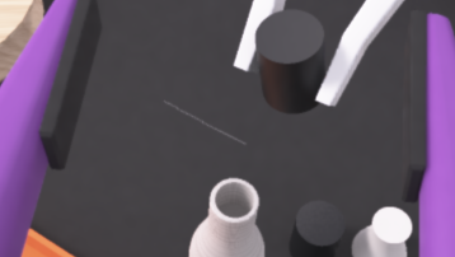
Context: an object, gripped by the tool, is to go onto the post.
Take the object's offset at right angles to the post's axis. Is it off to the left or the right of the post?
right
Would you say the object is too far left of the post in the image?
No
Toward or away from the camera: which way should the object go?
Toward the camera
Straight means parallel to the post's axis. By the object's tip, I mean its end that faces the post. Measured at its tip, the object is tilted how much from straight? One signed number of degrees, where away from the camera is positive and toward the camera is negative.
-2°
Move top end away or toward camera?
toward
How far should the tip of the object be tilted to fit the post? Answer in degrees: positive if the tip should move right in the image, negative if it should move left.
-11°
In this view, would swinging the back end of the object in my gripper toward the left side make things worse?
Yes
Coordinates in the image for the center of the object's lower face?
(294, 88)
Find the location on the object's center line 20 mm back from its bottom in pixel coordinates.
(290, 46)
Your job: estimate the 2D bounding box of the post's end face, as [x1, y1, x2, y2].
[210, 178, 258, 222]
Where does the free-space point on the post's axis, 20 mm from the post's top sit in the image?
(239, 169)
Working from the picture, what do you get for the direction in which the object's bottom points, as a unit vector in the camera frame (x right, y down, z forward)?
[0.14, 0.57, 0.81]
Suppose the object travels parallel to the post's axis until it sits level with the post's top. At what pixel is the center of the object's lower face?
(288, 117)
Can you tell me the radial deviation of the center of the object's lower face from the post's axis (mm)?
34.5 mm
